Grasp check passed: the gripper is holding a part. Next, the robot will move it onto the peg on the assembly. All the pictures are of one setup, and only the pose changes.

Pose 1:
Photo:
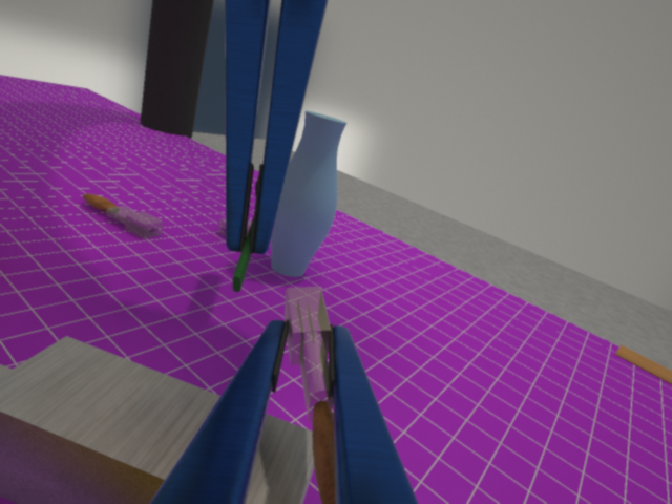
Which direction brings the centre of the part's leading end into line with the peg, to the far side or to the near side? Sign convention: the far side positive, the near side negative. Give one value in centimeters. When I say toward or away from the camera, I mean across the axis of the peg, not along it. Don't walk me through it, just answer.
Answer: -0.1
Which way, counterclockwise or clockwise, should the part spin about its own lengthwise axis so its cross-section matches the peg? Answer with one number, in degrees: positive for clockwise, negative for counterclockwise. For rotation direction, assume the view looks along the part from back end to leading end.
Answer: 0
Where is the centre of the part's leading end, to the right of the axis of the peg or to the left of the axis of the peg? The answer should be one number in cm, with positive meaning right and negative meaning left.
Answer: +2.2
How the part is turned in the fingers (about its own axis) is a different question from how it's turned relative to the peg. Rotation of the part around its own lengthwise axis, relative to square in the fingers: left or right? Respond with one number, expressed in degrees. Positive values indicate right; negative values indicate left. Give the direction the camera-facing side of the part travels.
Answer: 0

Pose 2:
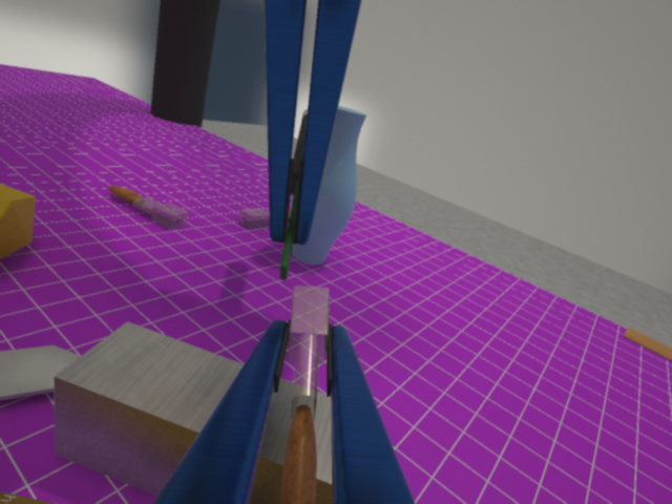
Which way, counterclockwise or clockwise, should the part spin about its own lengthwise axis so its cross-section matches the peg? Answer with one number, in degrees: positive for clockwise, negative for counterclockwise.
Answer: 0
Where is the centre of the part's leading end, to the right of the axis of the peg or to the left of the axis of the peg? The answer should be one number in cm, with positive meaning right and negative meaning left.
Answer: +1.0
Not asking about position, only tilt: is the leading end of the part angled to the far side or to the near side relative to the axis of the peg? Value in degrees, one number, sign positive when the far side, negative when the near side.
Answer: -3
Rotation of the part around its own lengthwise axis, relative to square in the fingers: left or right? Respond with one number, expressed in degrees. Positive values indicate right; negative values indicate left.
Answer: 0

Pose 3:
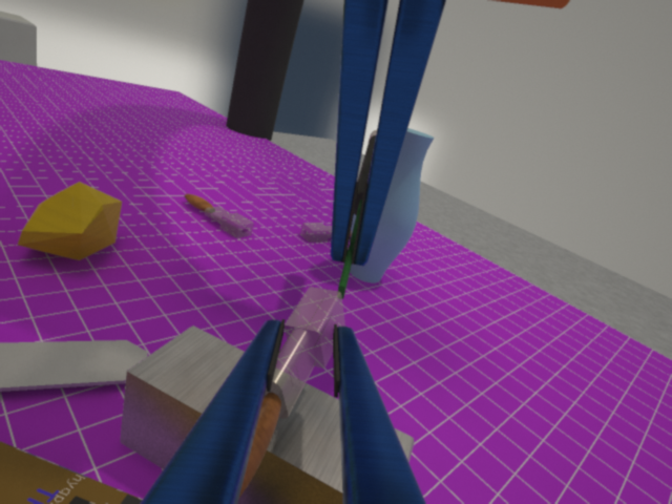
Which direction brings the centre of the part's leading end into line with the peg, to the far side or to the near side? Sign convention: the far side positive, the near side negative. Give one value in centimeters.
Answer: +0.4
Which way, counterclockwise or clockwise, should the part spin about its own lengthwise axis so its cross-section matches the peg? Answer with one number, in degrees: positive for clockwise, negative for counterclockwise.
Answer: +11
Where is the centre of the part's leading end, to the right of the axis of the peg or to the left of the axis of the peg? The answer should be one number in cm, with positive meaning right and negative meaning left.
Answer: -0.3
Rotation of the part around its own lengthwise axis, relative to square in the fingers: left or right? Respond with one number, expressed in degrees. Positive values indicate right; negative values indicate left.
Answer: -13

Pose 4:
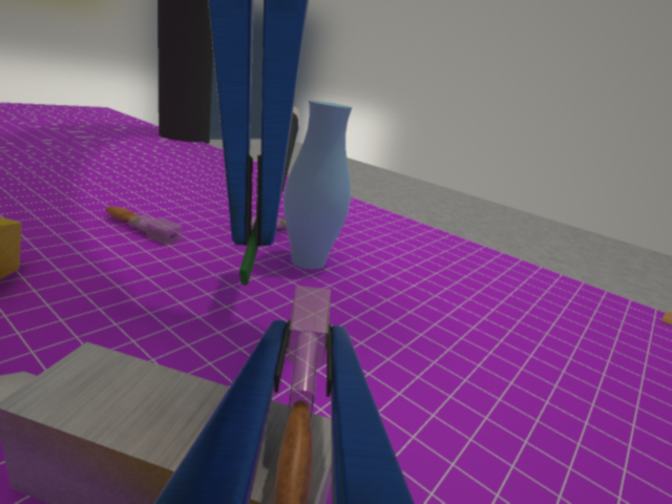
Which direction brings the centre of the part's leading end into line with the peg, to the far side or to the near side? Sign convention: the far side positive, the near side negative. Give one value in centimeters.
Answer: -0.4
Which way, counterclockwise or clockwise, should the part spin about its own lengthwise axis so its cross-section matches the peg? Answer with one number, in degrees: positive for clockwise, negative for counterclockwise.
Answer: -7
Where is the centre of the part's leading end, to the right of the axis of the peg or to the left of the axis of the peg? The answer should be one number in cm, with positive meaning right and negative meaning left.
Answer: +2.3
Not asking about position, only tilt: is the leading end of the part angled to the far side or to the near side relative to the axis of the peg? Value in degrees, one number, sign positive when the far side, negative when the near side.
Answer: 0
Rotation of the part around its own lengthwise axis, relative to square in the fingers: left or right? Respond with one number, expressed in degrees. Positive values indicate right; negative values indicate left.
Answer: +1

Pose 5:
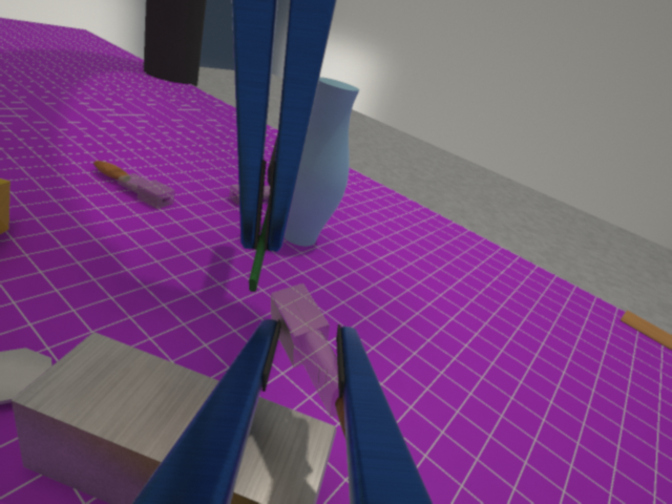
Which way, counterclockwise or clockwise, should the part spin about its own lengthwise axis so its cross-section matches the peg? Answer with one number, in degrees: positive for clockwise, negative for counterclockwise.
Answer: 0
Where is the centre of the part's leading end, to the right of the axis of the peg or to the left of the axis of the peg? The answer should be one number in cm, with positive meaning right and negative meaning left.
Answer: +1.2
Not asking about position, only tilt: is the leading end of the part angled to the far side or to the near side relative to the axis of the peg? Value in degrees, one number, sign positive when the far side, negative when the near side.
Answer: +10
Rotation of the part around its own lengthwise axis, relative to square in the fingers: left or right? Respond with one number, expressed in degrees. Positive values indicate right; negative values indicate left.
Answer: -1

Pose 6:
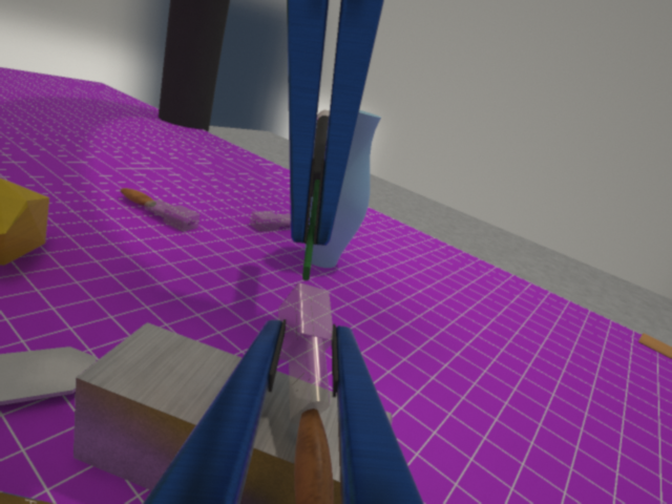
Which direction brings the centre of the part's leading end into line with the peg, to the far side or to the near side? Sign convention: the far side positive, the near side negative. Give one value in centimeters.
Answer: -0.2
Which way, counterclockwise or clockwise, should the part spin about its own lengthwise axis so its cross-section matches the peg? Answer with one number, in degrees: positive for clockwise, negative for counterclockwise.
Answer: -24
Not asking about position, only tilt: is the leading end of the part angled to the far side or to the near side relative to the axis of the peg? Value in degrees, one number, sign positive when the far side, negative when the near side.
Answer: -8
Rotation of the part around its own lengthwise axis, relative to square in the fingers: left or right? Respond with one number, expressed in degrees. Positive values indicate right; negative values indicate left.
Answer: +25

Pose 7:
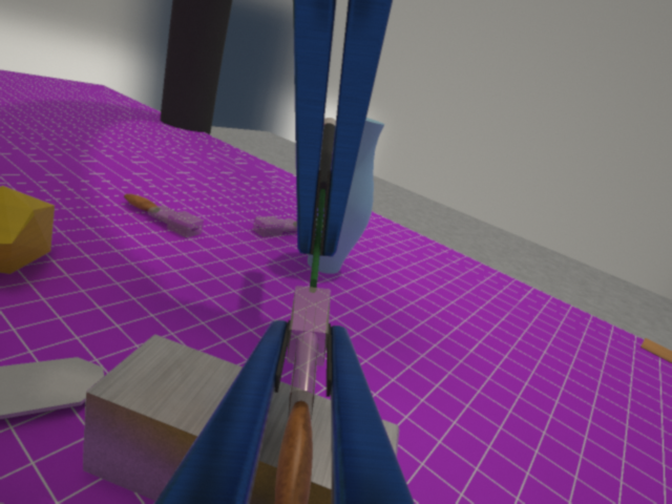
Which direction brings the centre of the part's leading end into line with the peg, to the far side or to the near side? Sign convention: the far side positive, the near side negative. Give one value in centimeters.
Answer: 0.0
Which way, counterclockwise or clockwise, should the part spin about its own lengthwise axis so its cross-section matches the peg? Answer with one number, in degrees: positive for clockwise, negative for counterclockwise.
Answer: 0
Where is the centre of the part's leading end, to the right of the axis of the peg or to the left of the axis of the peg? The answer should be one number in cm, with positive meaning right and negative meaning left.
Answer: 0.0
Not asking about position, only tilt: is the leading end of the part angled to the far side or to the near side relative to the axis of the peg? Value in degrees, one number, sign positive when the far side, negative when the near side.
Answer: 0
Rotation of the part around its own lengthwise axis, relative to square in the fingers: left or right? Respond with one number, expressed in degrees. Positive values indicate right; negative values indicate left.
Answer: 0

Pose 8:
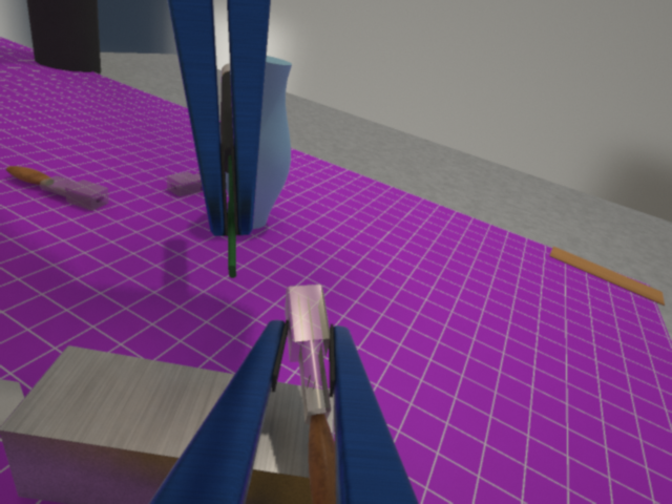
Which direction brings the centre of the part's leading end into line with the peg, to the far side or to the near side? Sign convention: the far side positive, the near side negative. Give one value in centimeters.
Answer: -0.1
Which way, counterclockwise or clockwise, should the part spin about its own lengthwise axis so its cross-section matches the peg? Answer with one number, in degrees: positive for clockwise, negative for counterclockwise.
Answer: 0
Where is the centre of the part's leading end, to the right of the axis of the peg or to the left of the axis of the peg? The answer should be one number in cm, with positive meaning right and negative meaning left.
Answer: +2.2
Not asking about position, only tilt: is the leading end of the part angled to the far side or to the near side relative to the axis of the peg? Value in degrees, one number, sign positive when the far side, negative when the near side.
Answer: -6
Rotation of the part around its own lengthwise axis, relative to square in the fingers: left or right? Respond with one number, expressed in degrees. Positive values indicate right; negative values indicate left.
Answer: +2
